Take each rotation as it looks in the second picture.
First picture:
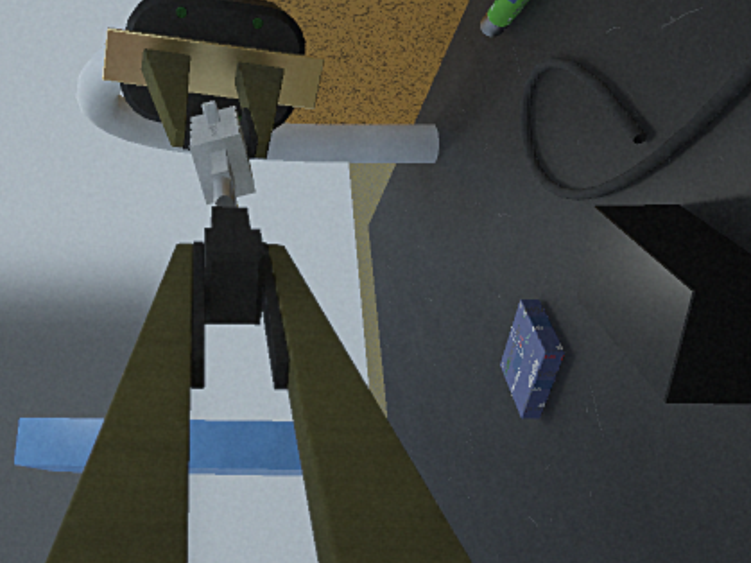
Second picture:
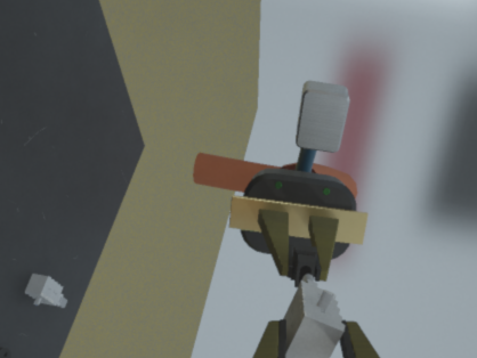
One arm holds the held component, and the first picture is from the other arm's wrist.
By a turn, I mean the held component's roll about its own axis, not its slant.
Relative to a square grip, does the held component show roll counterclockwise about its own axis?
No
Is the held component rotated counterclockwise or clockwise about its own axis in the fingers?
Clockwise
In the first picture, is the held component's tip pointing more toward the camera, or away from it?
Toward
